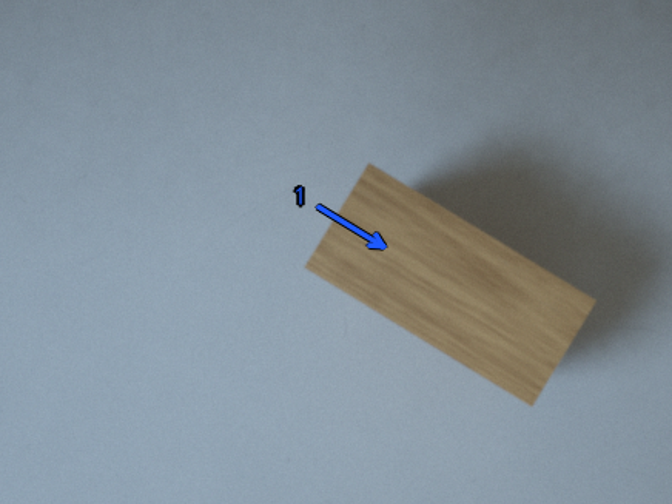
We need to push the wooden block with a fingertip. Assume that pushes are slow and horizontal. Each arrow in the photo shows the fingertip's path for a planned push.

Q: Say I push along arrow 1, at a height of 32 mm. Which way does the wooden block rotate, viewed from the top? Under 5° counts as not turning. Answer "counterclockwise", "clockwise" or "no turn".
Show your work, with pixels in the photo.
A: The push goes from (318, 207) to (383, 246).
In the photo, it goes mostly right.
The center of mass is at (450, 287).
The push's line passes through the center of mass.
Pushing right, through the center of mass, slides it with almost no turn.
Answer: no turn
